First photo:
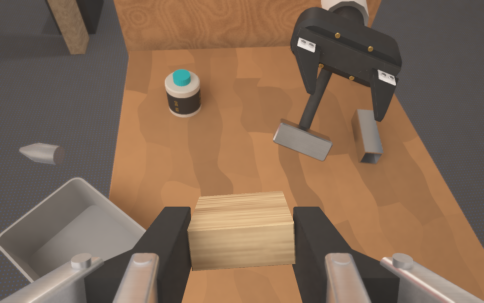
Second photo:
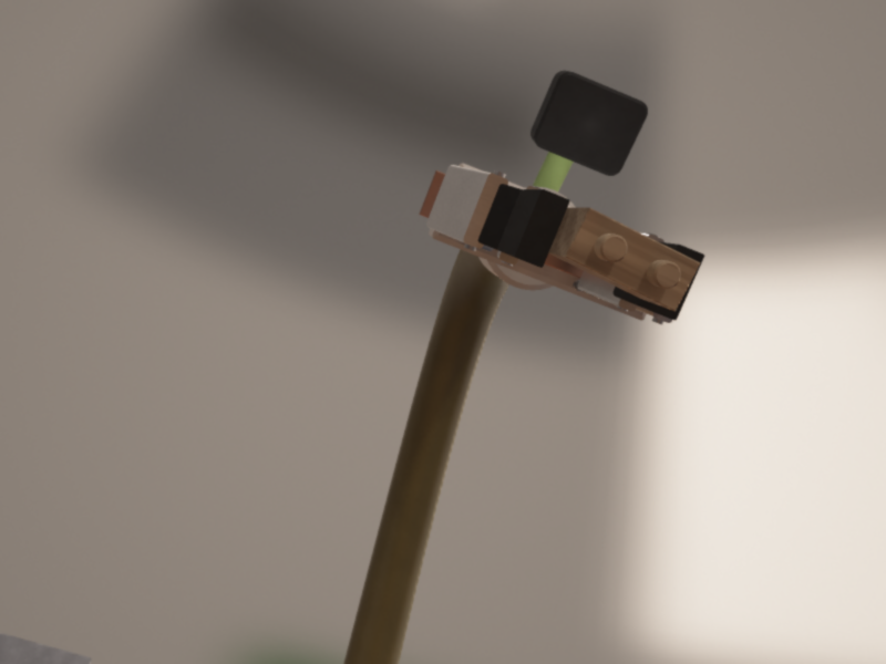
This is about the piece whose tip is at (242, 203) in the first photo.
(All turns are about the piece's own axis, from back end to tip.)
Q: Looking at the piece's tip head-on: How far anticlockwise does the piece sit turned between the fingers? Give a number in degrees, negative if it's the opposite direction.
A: -4
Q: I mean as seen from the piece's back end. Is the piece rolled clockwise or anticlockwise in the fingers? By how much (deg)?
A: 4° anticlockwise
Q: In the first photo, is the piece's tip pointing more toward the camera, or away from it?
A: Away
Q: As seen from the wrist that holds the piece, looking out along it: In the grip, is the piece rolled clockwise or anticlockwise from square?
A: Anticlockwise
